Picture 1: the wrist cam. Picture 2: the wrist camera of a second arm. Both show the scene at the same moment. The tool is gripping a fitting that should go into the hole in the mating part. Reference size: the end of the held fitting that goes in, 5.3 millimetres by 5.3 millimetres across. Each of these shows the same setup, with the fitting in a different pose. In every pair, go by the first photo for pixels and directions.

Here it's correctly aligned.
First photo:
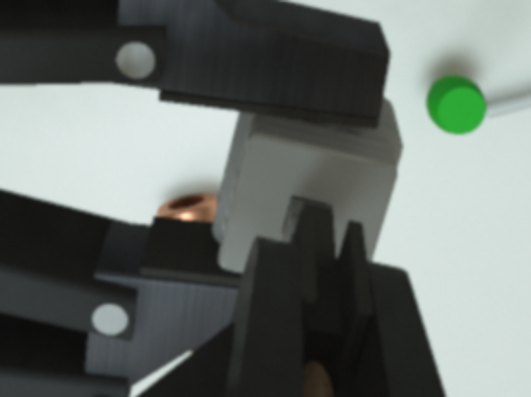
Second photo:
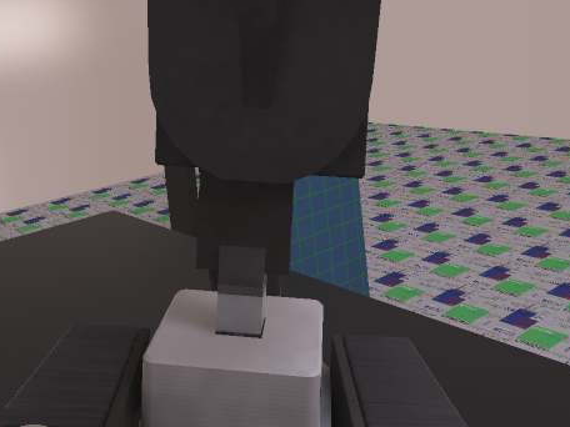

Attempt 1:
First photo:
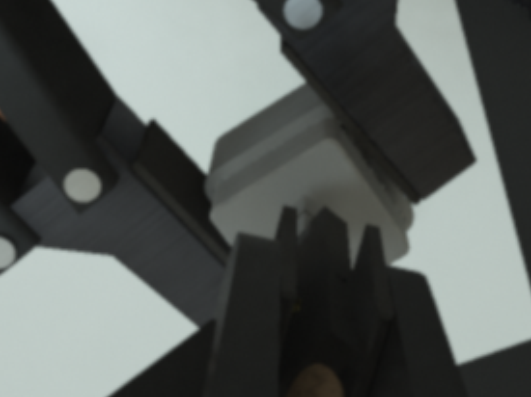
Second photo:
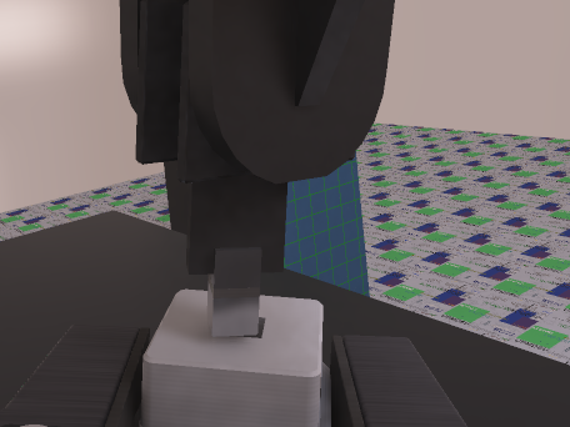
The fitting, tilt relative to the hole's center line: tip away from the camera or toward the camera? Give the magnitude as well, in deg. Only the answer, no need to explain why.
0 deg
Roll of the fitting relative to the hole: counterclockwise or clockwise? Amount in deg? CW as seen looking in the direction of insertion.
counterclockwise, 16 deg
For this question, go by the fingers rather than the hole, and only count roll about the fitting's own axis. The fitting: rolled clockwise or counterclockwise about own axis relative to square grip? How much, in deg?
clockwise, 26 deg
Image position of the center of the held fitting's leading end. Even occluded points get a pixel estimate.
[306, 219]

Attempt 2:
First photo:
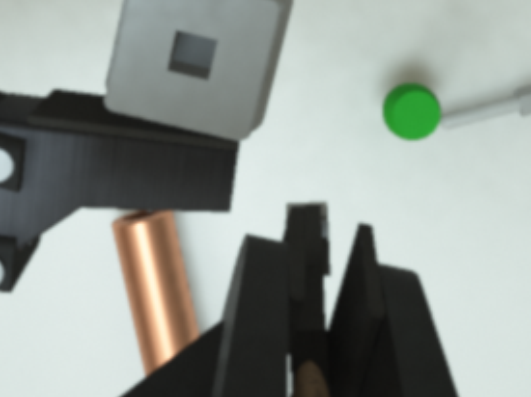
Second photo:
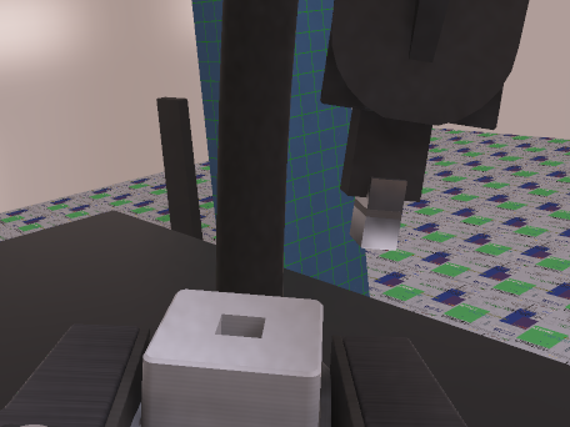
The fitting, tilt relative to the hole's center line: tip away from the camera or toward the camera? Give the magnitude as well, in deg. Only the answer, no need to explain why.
toward, 6 deg
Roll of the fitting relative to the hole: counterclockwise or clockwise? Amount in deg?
counterclockwise, 17 deg
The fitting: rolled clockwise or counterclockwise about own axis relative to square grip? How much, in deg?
counterclockwise, 17 deg
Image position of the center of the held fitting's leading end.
[307, 219]

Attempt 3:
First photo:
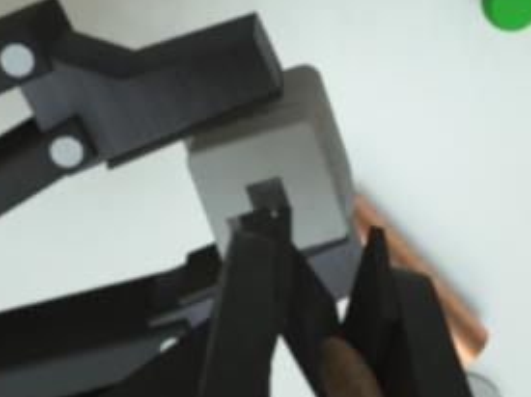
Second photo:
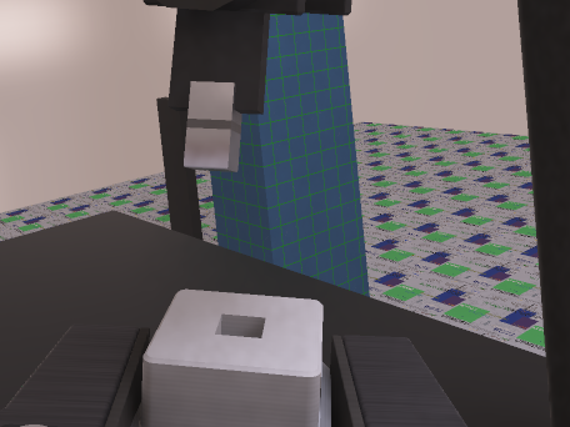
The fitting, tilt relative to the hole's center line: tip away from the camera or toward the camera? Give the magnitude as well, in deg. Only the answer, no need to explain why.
away, 7 deg
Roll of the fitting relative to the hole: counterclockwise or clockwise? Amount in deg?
clockwise, 6 deg
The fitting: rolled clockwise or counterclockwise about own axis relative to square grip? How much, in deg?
counterclockwise, 26 deg
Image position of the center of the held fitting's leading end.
[249, 231]

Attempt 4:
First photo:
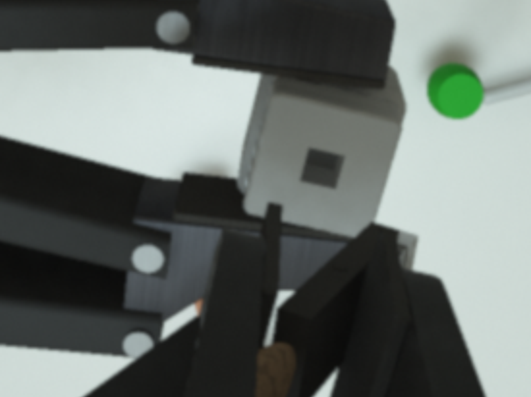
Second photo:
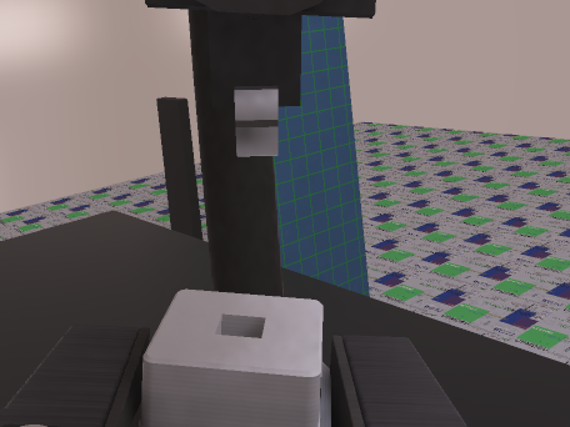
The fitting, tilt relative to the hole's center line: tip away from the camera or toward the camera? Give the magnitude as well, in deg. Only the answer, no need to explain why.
away, 10 deg
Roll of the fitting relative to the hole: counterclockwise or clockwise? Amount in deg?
counterclockwise, 6 deg
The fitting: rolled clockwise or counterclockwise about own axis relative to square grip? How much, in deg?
counterclockwise, 6 deg
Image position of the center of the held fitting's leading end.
[396, 248]
